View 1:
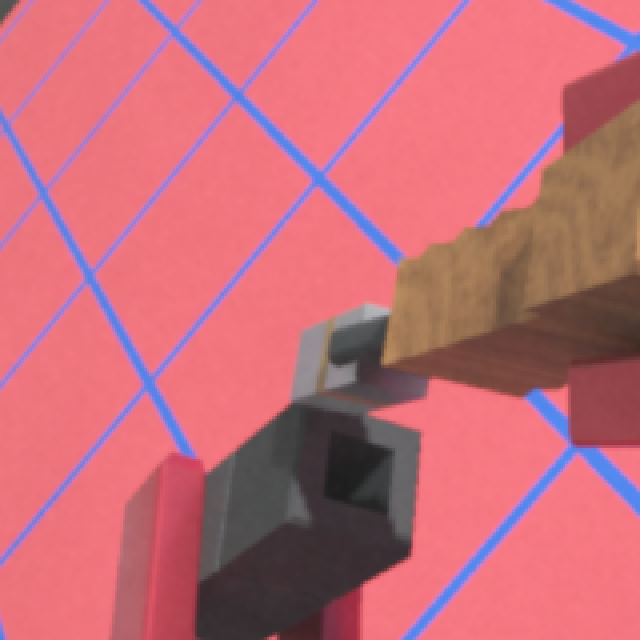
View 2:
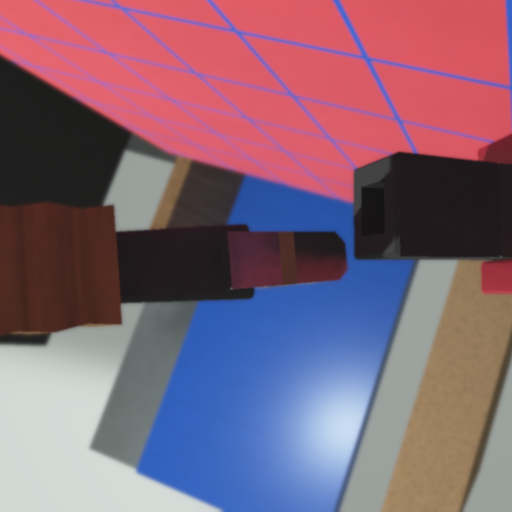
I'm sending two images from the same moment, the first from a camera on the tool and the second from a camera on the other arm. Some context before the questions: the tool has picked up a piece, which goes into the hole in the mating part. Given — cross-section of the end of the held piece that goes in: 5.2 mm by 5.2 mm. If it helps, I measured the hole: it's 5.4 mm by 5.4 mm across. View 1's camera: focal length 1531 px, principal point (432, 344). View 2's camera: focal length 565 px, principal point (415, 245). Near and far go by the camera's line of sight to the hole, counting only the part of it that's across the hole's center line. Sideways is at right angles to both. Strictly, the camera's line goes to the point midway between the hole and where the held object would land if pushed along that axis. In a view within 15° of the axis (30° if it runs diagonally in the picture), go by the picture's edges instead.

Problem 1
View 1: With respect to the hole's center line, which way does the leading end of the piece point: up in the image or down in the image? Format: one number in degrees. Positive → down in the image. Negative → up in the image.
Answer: -9

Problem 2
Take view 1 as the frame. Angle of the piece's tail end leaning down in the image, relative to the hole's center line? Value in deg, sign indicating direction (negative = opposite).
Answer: 9

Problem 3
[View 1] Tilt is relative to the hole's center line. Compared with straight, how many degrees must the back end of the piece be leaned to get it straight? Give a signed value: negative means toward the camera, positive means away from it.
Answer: +15°

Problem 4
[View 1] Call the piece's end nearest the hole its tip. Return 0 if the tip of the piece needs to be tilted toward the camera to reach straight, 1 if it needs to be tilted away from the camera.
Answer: 0

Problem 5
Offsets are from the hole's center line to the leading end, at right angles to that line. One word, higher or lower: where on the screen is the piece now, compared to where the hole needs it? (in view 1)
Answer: higher

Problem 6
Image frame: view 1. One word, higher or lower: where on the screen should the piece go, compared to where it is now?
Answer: lower

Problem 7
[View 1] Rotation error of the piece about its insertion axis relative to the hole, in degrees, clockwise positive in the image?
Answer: -4

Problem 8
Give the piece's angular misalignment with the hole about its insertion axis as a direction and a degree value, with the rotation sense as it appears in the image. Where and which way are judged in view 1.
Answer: anticlockwise 4 deg
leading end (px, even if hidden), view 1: (317, 376)
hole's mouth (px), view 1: (359, 472)
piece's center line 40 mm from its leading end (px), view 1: (600, 283)
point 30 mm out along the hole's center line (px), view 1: (601, 303)
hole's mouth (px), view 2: (372, 209)
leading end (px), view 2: (338, 257)
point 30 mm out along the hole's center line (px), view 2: (22, 190)
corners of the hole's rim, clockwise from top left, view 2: (361, 187), (384, 179), (384, 233), (361, 236)
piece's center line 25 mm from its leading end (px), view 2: (90, 268)
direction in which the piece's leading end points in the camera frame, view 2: [0.67, -0.02, 0.74]
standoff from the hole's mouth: 1.5 mm
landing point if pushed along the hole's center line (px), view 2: (350, 257)
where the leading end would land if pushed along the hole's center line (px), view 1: (308, 384)

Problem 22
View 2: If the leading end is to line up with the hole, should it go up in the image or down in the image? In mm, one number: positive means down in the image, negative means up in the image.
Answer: -5.3

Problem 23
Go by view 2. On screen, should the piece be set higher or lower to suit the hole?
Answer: higher
